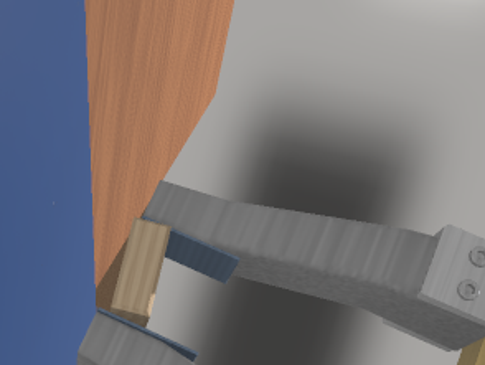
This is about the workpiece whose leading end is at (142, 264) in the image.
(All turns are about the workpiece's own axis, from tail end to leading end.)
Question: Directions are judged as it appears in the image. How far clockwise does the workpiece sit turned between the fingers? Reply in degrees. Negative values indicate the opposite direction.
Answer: -11
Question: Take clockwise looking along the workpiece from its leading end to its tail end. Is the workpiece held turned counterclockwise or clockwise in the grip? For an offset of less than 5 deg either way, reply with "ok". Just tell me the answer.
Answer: counterclockwise
